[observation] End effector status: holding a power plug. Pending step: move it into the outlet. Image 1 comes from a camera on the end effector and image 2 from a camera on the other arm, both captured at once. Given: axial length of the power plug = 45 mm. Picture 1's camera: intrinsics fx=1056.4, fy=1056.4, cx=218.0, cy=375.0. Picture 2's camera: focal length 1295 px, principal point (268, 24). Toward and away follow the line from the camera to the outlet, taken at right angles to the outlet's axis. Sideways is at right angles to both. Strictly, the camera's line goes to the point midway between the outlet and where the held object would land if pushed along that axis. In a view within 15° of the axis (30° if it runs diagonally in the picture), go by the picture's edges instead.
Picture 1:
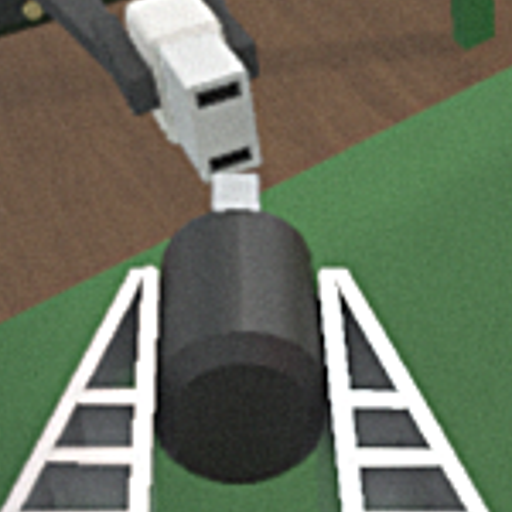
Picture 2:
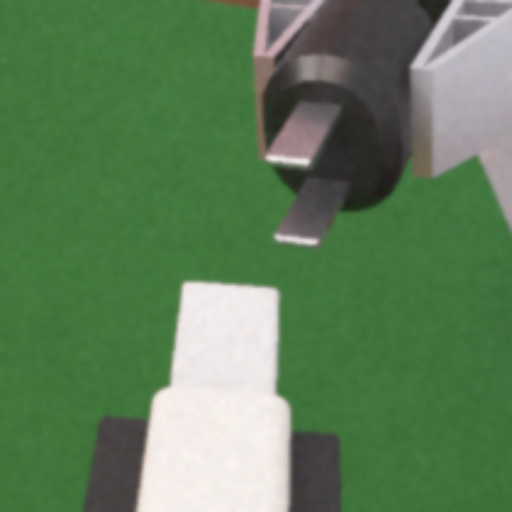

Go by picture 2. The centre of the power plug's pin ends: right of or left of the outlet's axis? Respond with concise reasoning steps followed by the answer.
Leading end at (291, 204), outlet at (226, 347)
Gap along the axis ≈ 26.2 mm
Pushed straight in, it lands at (289, 342)
Its miss has a component of 62.3 px right
Scale that way ≈ 8.65 px/mm
Offset = 62.3 / 8.65 = 7.2 mm
Answer: right
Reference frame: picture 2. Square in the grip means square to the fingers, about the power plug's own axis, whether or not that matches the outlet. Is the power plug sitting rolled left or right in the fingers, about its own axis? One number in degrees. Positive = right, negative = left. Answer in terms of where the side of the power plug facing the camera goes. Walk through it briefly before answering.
Across its leading end, its midline runs from (269, 202) to (314, 207)
Square in the fingers, that would run from (269, 202) to (314, 207)
So it's rolled about 0°
Answer: 0
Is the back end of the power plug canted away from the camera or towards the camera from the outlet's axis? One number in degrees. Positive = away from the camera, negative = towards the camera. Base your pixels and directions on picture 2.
0
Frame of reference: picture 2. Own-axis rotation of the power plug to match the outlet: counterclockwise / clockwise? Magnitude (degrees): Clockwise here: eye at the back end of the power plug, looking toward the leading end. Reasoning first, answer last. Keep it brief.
Across its leading end, its midline runs from (269, 202) to (314, 207)
Matched to the outlet, that would run from (269, 198) to (314, 211)
So it's rolled about 10° clockwise
Answer: counterclockwise, 10 degrees
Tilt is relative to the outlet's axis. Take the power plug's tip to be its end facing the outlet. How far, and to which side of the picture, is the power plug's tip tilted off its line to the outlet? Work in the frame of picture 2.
18° to the left
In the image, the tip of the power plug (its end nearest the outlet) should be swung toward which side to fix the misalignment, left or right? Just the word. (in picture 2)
right
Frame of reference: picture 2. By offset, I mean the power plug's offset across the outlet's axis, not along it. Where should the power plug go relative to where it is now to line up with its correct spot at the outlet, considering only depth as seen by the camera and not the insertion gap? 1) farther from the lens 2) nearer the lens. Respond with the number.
1
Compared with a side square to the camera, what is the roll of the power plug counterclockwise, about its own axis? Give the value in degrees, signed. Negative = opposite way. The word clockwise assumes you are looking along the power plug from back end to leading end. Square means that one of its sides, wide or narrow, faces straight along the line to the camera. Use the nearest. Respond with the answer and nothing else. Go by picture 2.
-29
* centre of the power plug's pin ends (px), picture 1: (233, 212)
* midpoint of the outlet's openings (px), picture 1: (224, 127)
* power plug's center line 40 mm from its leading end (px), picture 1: (239, 399)
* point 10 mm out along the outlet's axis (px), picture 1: (244, 155)
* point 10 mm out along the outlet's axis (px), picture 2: (231, 290)
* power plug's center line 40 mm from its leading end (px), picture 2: (372, 64)
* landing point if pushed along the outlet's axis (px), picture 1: (183, 132)
